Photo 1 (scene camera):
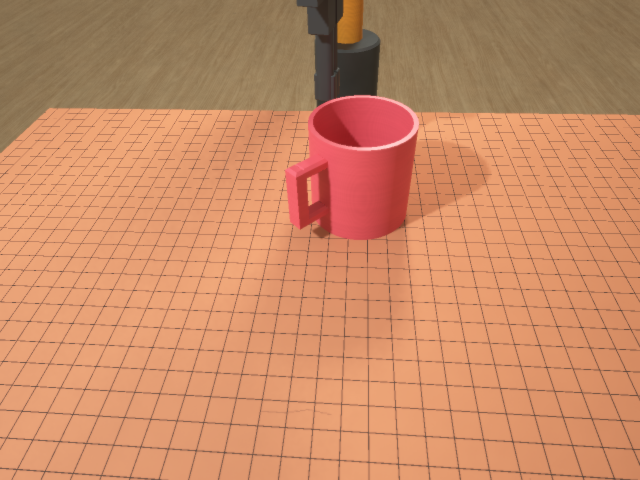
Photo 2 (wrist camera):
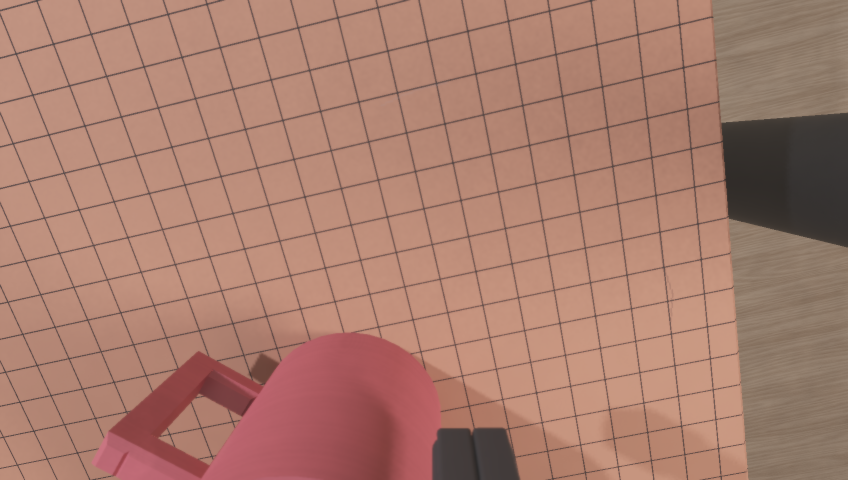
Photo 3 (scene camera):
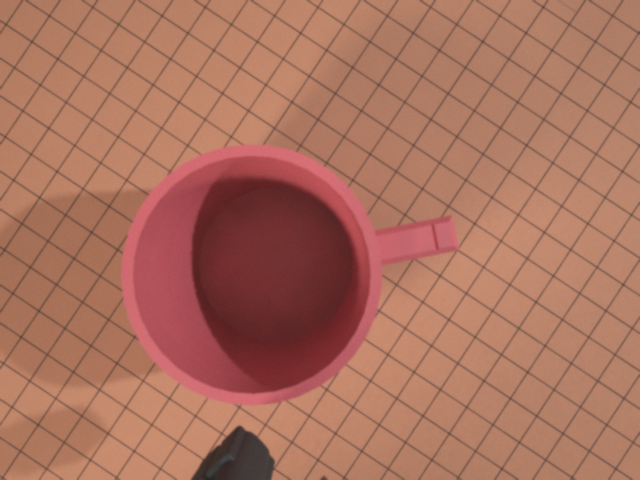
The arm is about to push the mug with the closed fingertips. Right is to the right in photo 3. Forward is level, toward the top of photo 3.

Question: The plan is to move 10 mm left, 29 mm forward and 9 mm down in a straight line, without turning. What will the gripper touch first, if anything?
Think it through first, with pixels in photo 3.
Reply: Path of the gripper's tip: [238, 461] to [214, 361]
Height above the table: 73 mm to 64 mm
After 12 mm, a finger hits the mug at [224, 399].
Answer: The mug
